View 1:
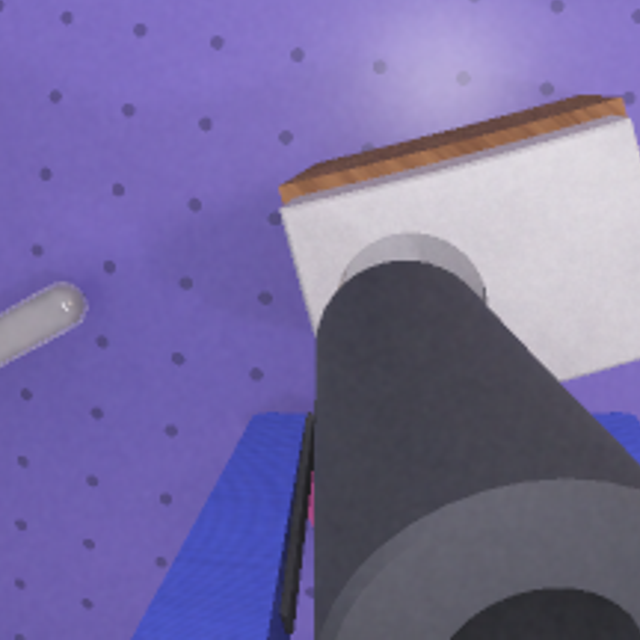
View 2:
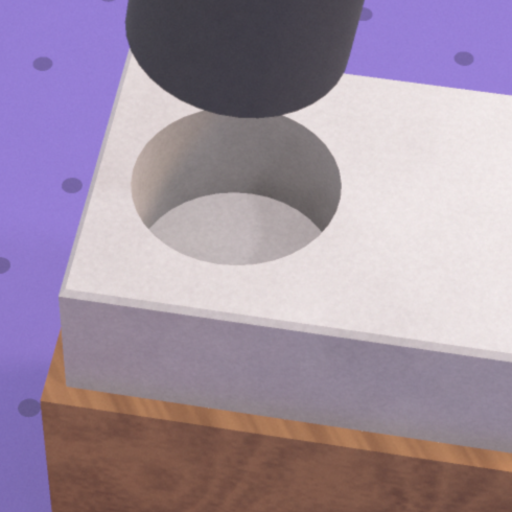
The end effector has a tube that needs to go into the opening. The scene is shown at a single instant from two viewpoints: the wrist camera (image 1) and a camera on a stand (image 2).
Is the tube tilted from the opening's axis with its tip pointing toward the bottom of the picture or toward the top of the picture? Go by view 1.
Down
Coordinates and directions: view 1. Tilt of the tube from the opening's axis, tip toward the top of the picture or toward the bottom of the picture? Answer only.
Down
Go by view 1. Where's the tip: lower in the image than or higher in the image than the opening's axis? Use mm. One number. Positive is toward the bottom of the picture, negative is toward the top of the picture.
0.1
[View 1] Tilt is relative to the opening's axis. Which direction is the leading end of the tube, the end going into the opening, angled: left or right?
left
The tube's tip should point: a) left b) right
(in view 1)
b
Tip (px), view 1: (404, 345)
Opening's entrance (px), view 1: (411, 305)
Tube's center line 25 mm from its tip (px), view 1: (420, 384)
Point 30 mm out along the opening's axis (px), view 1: (405, 345)
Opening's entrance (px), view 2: (236, 183)
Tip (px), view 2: (238, 33)
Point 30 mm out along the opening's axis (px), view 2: (239, 30)
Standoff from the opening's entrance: 29.6 mm
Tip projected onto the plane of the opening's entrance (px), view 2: (235, 183)
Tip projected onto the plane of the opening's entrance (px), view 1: (410, 306)
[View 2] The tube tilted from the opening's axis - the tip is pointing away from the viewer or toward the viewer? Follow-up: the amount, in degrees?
1° away
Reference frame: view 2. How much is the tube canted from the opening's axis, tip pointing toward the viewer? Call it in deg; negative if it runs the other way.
-1
